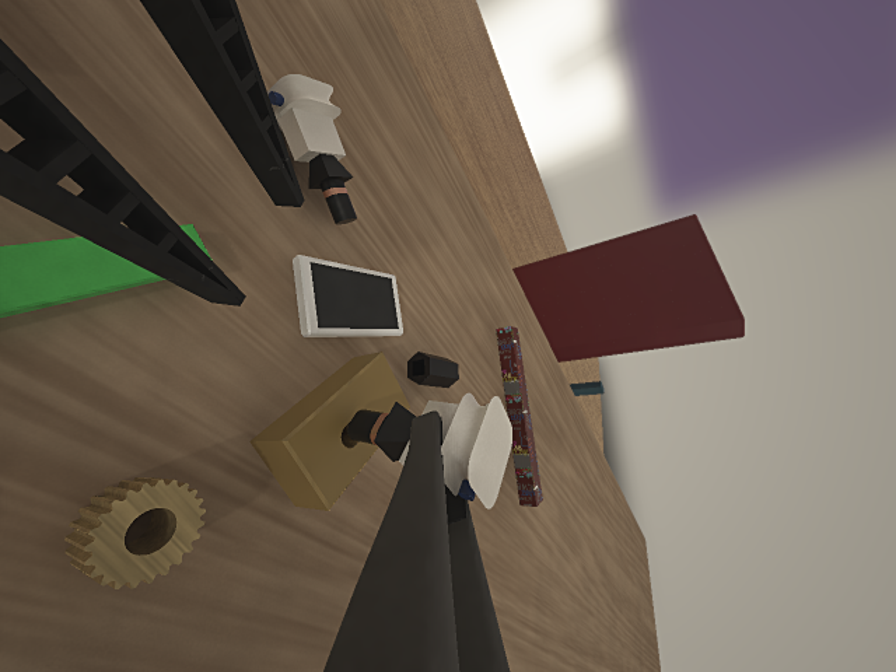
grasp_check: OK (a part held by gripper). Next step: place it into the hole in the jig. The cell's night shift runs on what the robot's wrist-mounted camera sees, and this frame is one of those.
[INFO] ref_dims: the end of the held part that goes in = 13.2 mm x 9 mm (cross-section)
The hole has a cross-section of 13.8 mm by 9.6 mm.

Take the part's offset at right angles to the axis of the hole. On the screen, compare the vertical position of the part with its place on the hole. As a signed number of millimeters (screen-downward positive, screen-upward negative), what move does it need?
+3.4 mm
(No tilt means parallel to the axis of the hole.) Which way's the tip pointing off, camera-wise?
Toward the camera.
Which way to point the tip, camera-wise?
Away from the camera.
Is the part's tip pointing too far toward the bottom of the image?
No
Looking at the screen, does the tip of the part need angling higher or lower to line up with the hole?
Lower
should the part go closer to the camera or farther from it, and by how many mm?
farther from the camera, 2.4 mm
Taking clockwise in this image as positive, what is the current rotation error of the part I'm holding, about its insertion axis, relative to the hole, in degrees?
-18°
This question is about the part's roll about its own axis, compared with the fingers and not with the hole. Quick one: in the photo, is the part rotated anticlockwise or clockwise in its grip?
It's rotated anticlockwise in its grip.
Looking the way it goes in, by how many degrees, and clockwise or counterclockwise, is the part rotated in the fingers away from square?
It's rotated 17° counterclockwise away from square.
